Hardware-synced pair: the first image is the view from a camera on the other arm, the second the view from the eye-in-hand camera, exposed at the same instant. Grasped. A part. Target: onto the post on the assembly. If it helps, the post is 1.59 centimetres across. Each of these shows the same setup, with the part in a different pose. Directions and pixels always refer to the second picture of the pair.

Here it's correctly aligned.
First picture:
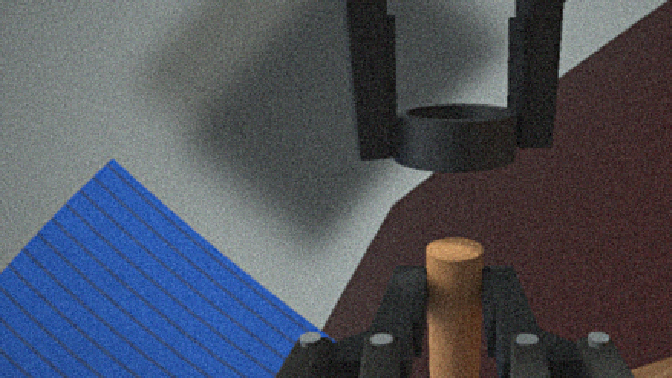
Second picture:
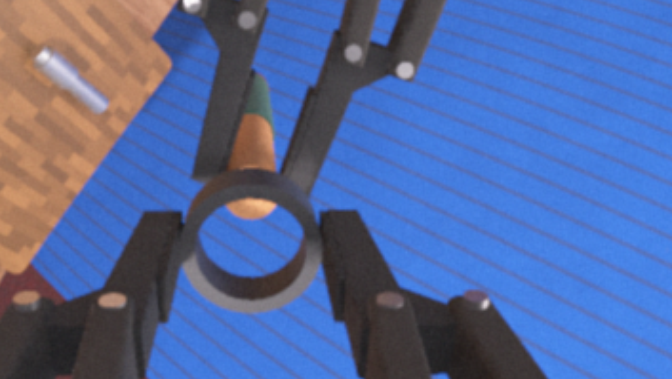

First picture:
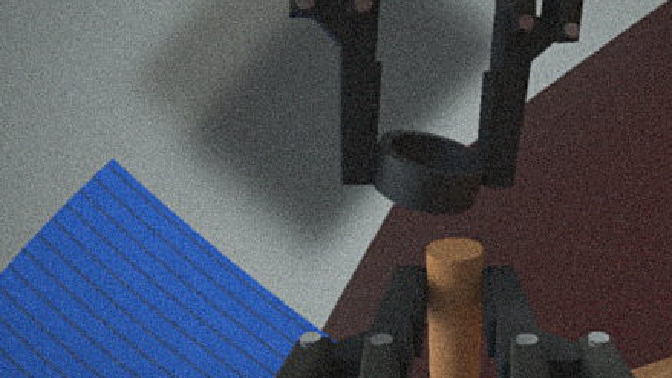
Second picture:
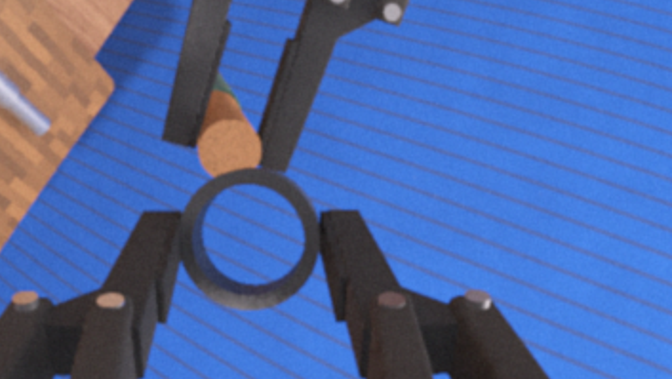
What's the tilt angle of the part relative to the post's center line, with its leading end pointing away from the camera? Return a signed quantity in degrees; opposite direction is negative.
15
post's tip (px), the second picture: x=229, y=150
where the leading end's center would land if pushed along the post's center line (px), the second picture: x=248, y=217
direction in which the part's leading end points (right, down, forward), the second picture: [0.12, -0.05, 0.99]

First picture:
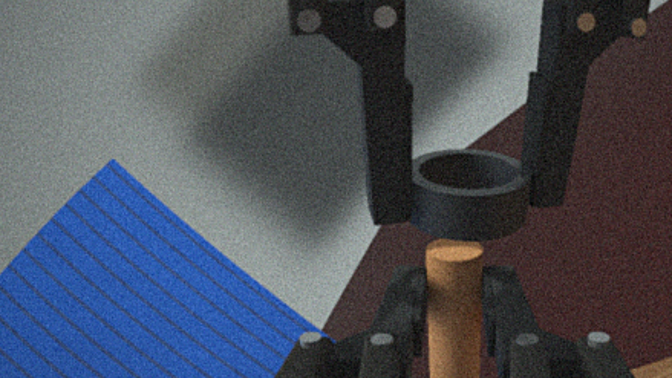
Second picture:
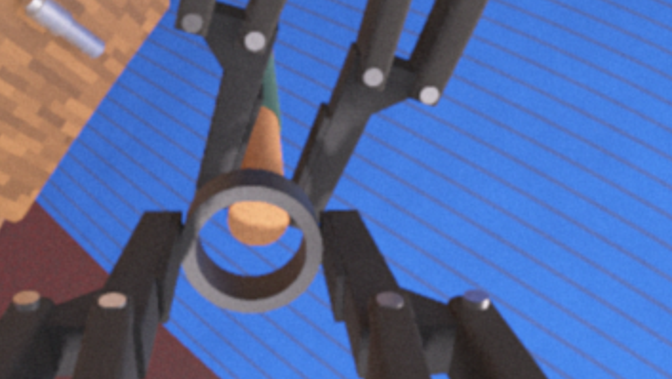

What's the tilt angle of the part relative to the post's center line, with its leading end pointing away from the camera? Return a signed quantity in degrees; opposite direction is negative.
6
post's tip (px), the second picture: x=257, y=220
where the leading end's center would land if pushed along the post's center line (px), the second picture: x=250, y=205
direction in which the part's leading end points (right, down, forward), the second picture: [0.00, -0.35, 0.94]

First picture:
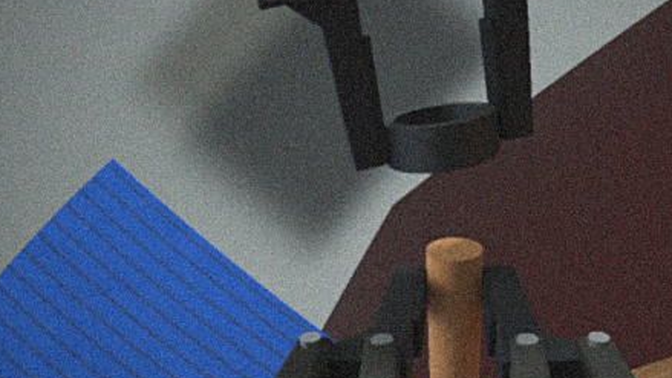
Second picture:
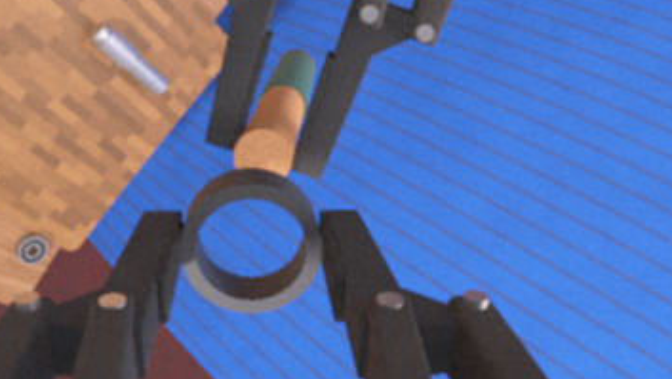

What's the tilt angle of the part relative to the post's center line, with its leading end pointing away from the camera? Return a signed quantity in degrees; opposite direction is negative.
3
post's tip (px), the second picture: x=262, y=157
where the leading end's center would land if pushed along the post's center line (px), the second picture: x=262, y=195
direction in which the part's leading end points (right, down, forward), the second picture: [0.00, -0.32, 0.95]

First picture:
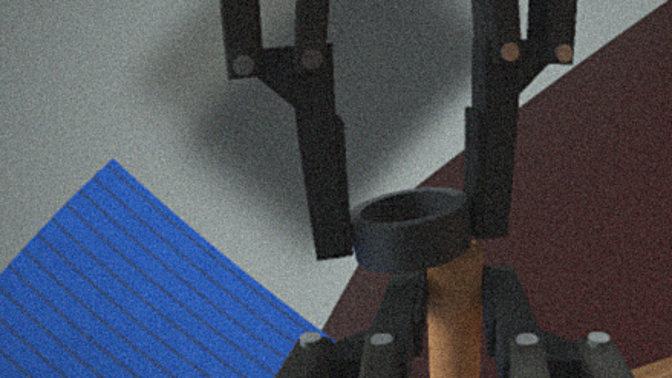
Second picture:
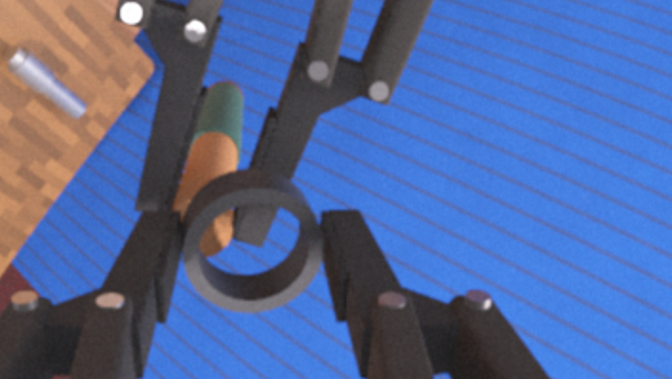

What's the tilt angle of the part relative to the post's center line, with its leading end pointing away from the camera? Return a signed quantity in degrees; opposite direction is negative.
-3
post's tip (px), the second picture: x=199, y=229
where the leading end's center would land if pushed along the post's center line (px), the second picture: x=247, y=226
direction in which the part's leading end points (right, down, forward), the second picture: [-0.12, -0.38, 0.92]

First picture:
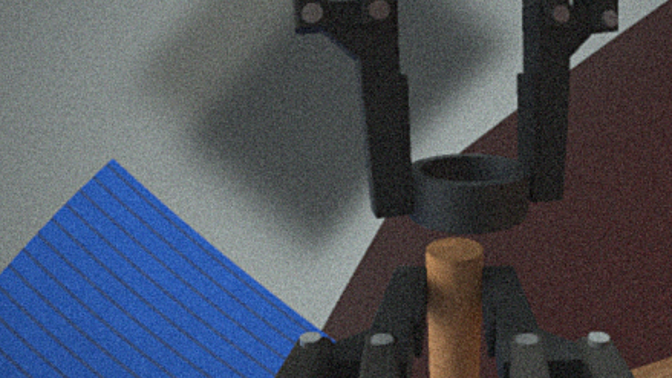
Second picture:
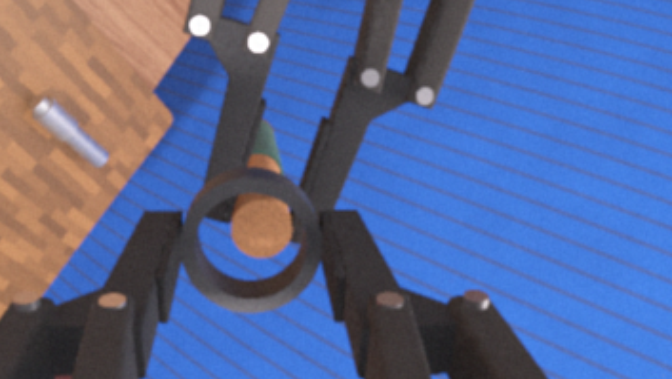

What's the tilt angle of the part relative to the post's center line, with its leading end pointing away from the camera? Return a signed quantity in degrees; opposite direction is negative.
0
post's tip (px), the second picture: x=261, y=229
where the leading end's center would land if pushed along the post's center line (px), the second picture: x=250, y=217
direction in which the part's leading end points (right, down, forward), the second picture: [0.00, -0.22, 0.98]
